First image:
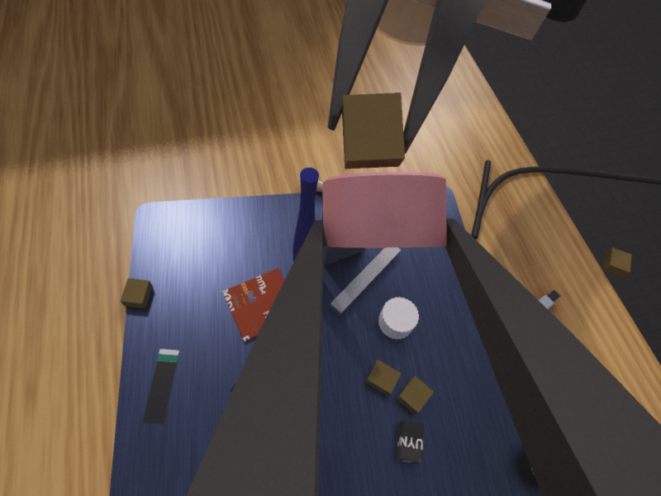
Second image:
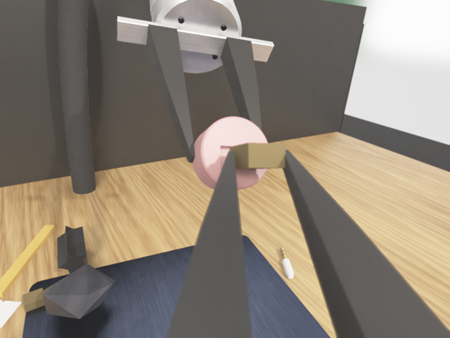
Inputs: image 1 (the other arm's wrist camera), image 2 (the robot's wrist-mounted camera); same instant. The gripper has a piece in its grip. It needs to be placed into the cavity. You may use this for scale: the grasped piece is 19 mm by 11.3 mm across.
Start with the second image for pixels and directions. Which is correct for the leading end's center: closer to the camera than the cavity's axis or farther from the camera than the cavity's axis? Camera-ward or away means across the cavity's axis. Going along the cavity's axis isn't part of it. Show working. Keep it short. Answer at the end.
The second image: leading end at [246, 158], cavity at [238, 158]
The first image: leading end at [373, 163], cavity at [380, 180]
Let g be the gap along the axis, d the offset away from the second image's camera, and s the offset downward in the second image
s ≈ 1.5 mm
In the second image it looks 3.8 mm out along the axis: 0.4 g + 0.91 d - 0.01 s = 3.8
In the first image it looks 5.4 mm out along the axis: 0.99 g + 0.05 d - 0.09 s = 5.4
Solving: g = 5.5 mm, d = 1.8 mm
Final answer: farther
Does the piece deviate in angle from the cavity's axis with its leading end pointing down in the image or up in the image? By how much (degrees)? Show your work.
Leading end at [246, 158]
20 mm back along its center line: [265, 155]
If it were straight, that would be at [264, 151]
The difference has a component of 4.6 px down in the image
At about 2.2 px/mm, that's 4.6 / 2.2 = 2.1 mm
Its tail end leans asin(2.1 / 20) = 6° that way, so its leading end points up in the image
Final answer: 6° up
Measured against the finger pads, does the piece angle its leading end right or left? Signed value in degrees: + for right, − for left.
-21
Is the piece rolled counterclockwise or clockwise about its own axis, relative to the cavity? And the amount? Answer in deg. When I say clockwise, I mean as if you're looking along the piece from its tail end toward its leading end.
1° counterclockwise
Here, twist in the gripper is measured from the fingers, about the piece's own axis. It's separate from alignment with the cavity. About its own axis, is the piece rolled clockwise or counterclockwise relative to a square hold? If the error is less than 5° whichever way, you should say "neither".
neither
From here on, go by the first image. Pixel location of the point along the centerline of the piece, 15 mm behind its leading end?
[371, 120]
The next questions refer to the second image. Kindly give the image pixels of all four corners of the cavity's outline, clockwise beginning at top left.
[220, 145], [255, 147], [256, 170], [220, 169]
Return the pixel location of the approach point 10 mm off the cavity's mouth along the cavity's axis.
[245, 154]
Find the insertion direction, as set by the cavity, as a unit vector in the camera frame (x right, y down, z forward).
[-0.32, 0.13, 0.94]
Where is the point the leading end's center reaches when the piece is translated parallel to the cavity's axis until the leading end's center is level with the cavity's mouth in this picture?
[242, 159]
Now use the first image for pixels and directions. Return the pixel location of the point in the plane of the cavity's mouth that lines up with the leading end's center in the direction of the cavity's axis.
[373, 180]
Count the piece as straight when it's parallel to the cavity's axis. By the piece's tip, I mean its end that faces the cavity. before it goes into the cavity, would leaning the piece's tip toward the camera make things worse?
yes
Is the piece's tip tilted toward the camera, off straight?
Yes.
